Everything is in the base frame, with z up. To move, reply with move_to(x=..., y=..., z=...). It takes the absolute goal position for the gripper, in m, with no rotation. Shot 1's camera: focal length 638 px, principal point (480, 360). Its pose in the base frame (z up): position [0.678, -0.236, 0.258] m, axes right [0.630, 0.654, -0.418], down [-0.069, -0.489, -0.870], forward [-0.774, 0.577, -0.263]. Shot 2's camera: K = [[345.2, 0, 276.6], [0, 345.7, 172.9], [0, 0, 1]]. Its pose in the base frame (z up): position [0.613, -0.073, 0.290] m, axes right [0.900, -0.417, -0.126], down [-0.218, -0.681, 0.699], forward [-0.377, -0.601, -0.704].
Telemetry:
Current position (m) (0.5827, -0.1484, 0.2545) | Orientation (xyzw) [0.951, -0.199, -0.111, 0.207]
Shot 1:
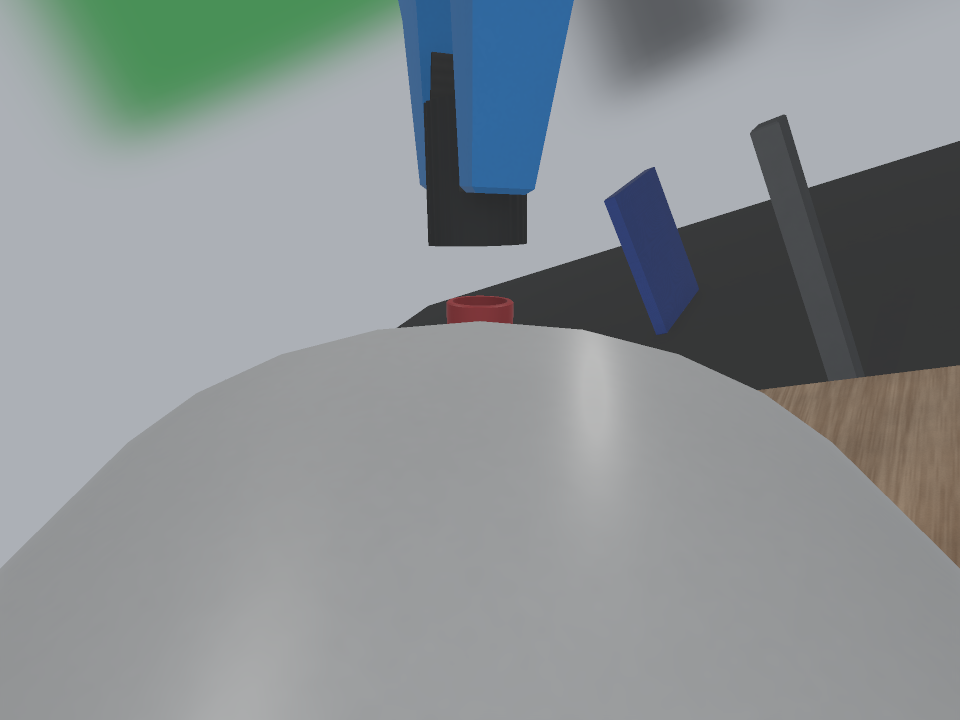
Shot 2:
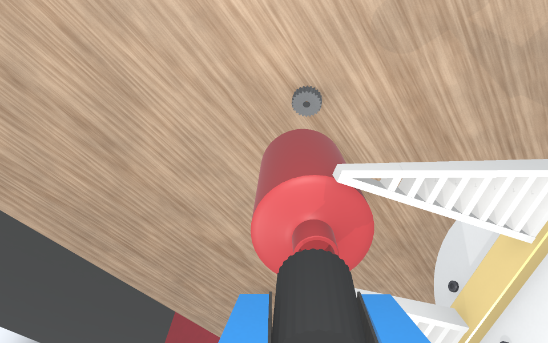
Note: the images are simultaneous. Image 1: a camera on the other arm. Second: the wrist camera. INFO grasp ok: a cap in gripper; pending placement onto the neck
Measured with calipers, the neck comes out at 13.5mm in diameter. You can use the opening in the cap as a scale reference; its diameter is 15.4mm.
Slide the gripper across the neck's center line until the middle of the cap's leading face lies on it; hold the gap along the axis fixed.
move_to(x=0.5841, y=-0.1491, z=0.2543)

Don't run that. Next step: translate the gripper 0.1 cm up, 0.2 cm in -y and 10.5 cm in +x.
move_to(x=0.6877, y=-0.1504, z=0.2555)
